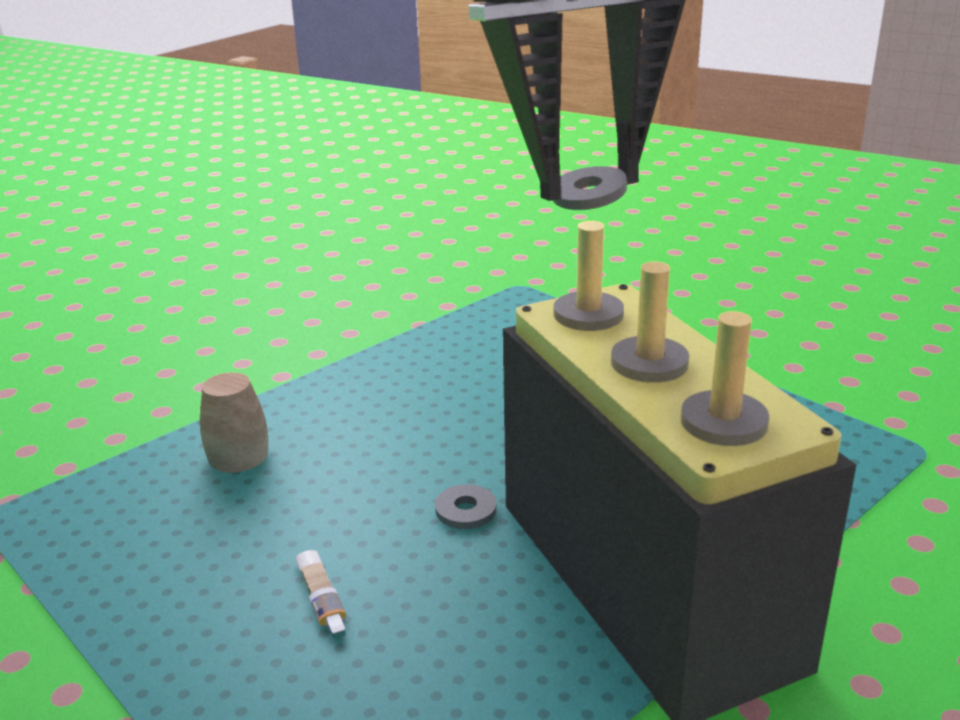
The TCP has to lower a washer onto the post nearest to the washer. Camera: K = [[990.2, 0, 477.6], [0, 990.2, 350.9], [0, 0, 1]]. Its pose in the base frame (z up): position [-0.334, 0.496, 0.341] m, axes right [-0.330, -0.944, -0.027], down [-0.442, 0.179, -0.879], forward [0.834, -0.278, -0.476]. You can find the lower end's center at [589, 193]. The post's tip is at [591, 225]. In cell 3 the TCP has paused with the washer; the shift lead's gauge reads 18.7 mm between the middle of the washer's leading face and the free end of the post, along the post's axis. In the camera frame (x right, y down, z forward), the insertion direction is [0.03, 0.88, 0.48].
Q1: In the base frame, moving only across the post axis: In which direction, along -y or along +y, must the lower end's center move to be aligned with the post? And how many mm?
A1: 4.4 mm -y

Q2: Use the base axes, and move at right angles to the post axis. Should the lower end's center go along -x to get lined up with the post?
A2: no

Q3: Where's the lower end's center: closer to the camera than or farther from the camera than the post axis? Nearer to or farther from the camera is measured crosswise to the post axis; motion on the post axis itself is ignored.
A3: closer

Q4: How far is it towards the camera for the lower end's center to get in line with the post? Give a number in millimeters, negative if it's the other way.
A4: -7.8

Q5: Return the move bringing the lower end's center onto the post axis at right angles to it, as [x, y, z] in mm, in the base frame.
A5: [6.6, -4.4, 0.0]

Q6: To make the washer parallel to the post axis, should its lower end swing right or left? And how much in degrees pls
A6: 9 deg left

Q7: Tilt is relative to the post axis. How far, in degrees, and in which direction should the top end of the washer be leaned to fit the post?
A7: 9° to the right

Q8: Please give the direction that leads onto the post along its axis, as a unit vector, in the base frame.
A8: [0.00, 0.00, -1.00]

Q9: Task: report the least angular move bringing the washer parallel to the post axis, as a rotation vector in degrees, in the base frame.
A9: [11, 2, 0]

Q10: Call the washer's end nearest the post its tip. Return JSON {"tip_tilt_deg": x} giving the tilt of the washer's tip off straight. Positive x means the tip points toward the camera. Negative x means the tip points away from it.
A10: {"tip_tilt_deg": -6}

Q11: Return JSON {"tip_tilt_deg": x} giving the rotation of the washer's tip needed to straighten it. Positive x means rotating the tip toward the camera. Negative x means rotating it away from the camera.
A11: {"tip_tilt_deg": 6}
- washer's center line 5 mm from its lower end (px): [588, 182]
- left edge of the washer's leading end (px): [552, 198]
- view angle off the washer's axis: 65 deg
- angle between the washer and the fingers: 13 deg
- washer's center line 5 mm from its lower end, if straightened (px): [589, 182]
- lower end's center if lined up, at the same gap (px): [592, 187]
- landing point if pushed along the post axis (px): [588, 231]
